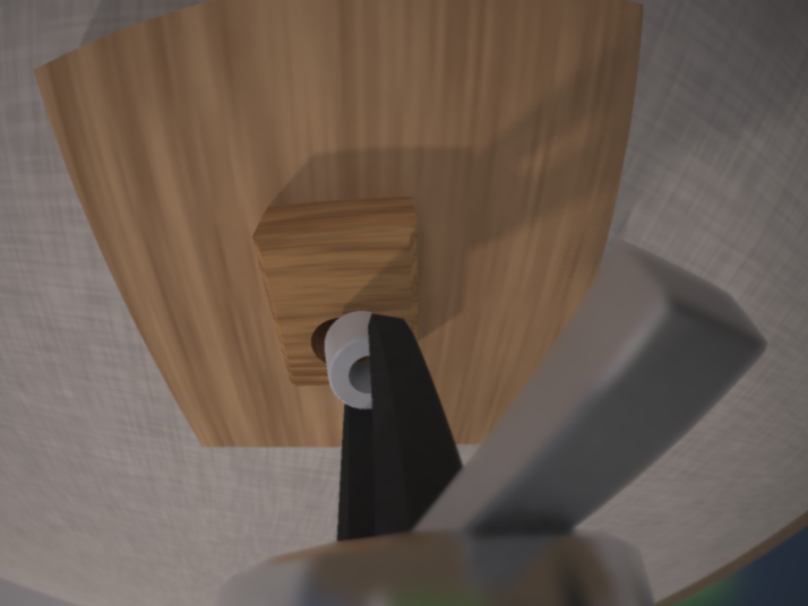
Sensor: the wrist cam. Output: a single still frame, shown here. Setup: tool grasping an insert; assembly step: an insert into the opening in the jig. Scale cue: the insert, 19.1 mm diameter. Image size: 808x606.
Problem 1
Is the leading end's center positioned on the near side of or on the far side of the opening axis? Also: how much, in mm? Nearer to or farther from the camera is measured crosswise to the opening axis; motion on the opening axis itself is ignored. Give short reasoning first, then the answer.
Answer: Leading end at (360, 344), opening at (345, 344)
Gap along the axis ≈ 4.9 mm
Pushed straight in, it lands at (361, 333)
Its miss has a component of 12.5 px to the near side
Scale that way ≈ 2.71 px/mm
Offset = 12.5 / 2.71 = 4.6 mm
Final answer: near side, 4.6 mm
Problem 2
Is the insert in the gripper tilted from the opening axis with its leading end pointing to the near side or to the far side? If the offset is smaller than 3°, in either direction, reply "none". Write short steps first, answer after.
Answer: Leading end at (360, 344)
10 mm back along its center line: (365, 360)
If it were straight, that would be at (358, 371)
The difference has a component of 9.4 px to the near side
At about 2.88 px/mm, that's 9.4 / 2.88 = 3.3 mm
Its rear end leans asin(3.3 / 10) = 19° that way, so its leading end points to the far side
Final answer: far side
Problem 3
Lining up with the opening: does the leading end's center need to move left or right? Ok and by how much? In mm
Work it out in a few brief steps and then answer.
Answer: Leading end at (360, 344), opening at (345, 344)
Gap along the axis ≈ 4.9 mm
Pushed straight in, it lands at (361, 333)
Its miss has a component of 14.9 px right
Scale that way ≈ 3.61 px/mm
Offset = 14.9 / 3.61 = 4.1 mm
Final answer: left, 4.1 mm
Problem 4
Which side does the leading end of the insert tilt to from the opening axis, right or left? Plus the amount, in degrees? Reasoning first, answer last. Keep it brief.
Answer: Leading end at (360, 344)
10 mm back along its center line: (365, 360)
If it were straight, that would be at (358, 371)
The difference has a component of 5.5 px right
At about 4.04 px/mm, that's 5.5 / 4.04 = 1.4 mm
Its rear end leans asin(1.4 / 10) = 8° that way, so its leading end points left
Final answer: left, 8°
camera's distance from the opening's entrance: 12.5 cm
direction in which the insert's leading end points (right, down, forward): [-0.11, -0.50, 0.86]
